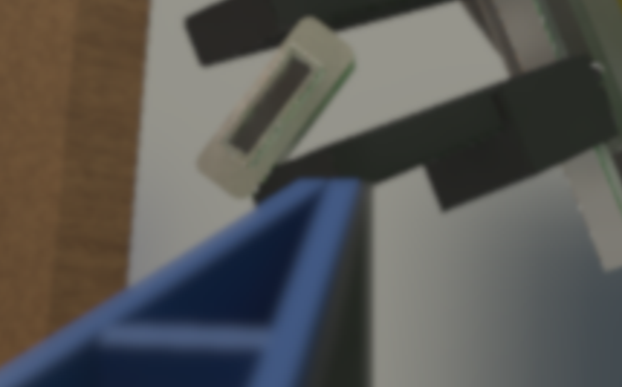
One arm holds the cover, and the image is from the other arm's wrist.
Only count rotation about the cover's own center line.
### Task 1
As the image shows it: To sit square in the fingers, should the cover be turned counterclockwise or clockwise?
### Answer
Clockwise
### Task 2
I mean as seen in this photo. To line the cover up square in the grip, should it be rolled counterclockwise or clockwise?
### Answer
Clockwise
